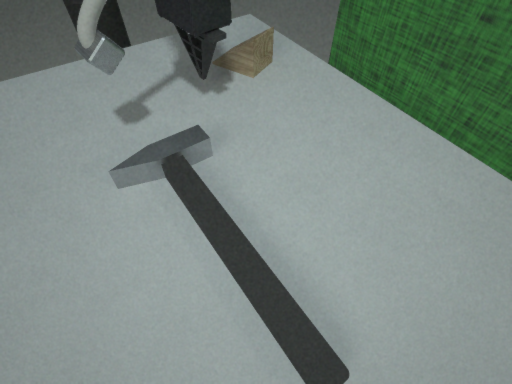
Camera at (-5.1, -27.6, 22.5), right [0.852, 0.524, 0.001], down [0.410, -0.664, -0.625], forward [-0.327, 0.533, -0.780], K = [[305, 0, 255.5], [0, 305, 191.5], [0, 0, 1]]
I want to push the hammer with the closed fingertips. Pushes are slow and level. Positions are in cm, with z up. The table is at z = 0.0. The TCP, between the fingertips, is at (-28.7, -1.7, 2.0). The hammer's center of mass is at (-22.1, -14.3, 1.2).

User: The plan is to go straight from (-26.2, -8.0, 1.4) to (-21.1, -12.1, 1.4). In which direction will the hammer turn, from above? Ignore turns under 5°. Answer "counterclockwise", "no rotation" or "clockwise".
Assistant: clockwise
